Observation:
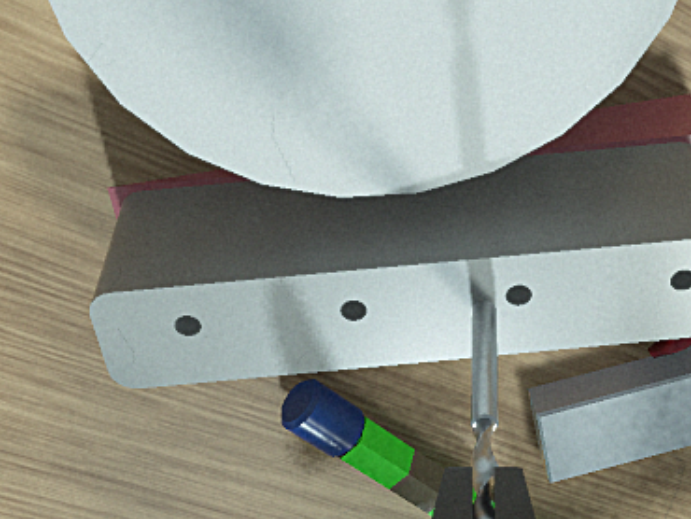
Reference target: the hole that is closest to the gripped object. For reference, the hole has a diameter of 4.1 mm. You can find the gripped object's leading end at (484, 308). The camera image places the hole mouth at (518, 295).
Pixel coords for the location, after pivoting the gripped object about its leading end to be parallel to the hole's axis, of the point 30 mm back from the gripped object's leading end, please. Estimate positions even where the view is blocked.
(499, 451)
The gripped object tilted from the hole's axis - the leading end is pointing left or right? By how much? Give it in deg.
right, 4 degrees
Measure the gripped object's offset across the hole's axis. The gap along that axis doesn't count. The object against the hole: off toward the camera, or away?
away
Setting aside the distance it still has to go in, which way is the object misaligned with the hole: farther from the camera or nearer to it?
Farther
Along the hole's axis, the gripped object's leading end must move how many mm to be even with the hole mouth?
0 mm
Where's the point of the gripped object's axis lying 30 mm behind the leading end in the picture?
(484, 452)
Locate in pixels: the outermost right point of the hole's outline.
(532, 293)
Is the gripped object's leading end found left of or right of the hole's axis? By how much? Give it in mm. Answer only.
left, 5 mm
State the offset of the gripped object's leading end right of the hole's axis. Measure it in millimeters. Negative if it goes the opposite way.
-5
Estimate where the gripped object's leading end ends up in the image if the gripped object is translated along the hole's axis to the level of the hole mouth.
(484, 307)
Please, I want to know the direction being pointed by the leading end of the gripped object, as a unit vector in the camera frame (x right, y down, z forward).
[0.00, -0.58, 0.81]
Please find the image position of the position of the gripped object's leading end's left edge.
(472, 309)
